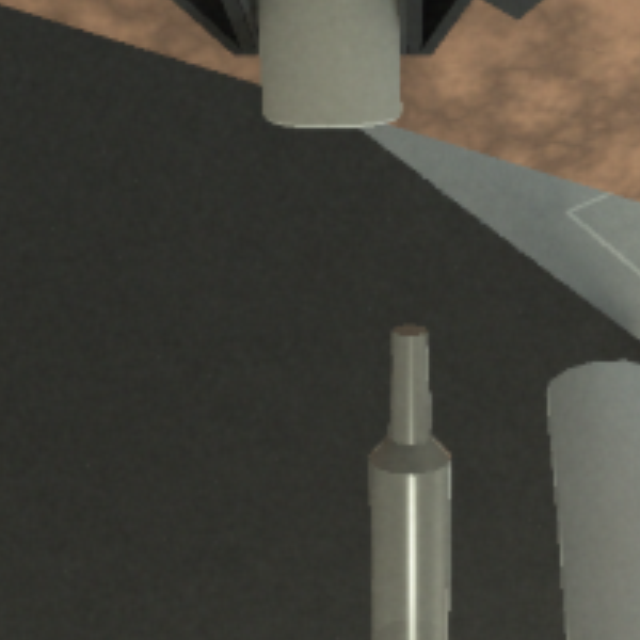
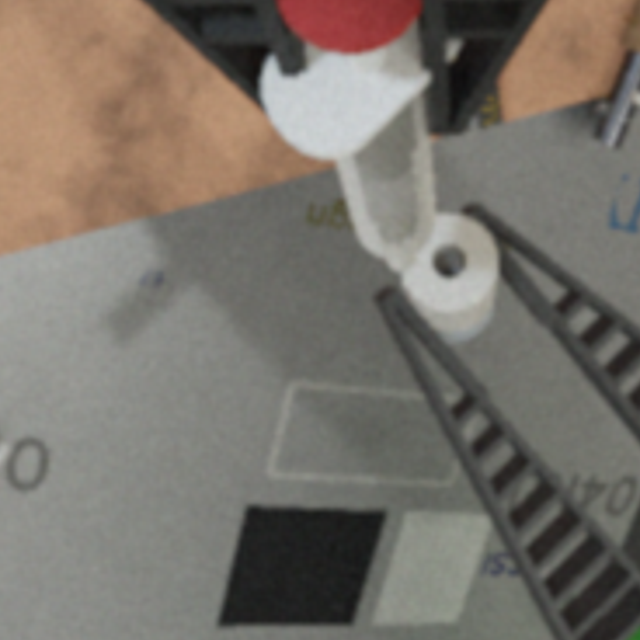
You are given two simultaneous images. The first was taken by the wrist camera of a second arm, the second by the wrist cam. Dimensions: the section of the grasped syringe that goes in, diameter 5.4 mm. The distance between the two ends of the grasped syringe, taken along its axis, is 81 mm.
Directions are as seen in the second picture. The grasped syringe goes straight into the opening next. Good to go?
No. Move the grasped syringe 0.0061 m right and 0.0063 m up in the image. Then slide it straight in.
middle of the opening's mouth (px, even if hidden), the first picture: (332, 117)
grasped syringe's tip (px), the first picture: (409, 330)
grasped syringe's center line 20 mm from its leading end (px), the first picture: (410, 477)
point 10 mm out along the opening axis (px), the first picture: (334, 205)
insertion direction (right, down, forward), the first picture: [0.00, -0.89, -0.45]
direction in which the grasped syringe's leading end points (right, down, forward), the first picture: [0.00, -0.89, -0.45]
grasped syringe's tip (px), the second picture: (402, 256)
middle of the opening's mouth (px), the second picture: (448, 261)
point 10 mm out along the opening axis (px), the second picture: (447, 242)
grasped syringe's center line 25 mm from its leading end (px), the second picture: (391, 198)
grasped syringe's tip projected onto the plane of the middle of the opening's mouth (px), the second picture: (410, 301)
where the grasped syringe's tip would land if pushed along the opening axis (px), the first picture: (409, 117)
